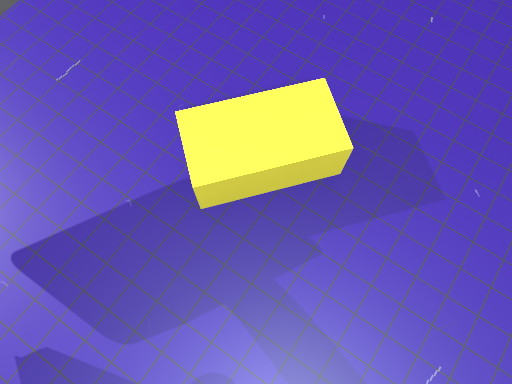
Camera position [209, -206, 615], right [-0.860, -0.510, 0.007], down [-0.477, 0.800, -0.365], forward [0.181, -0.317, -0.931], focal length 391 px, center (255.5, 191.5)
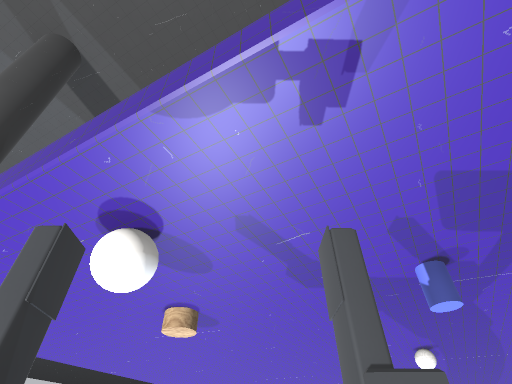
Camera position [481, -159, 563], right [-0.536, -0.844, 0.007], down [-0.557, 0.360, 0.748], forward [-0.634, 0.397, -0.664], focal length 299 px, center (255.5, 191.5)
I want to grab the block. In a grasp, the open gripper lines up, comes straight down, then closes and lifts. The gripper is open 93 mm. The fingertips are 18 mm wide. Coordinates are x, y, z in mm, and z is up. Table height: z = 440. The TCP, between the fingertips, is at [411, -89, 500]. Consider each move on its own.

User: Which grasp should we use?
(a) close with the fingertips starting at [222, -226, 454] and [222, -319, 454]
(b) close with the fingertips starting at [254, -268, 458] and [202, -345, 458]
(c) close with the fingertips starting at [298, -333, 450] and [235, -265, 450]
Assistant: (c)

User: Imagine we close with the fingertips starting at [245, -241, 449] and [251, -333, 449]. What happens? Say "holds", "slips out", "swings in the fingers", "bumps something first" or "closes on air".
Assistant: holds
